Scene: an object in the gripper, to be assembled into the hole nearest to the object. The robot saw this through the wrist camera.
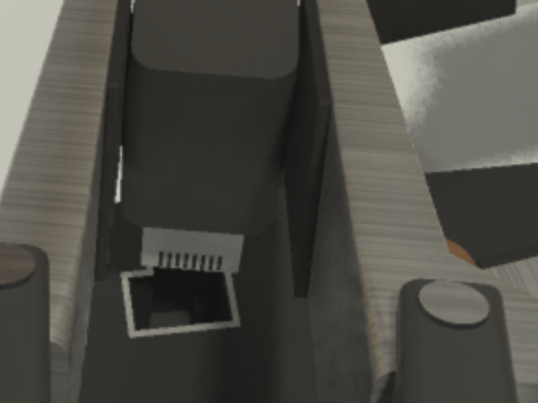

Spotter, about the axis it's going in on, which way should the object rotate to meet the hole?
Counterclockwise
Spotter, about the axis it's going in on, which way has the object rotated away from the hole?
Clockwise
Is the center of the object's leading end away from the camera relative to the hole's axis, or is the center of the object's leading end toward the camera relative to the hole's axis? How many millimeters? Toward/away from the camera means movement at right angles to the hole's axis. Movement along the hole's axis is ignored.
3.2 mm away
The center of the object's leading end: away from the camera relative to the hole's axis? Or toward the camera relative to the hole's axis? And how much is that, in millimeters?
3.2 mm away
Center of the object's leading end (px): (190, 245)
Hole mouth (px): (179, 299)
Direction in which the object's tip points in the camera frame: [-0.02, 0.67, 0.74]
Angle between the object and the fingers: 63°
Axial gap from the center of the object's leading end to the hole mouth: 7.7 mm
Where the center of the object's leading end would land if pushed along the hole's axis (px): (187, 276)
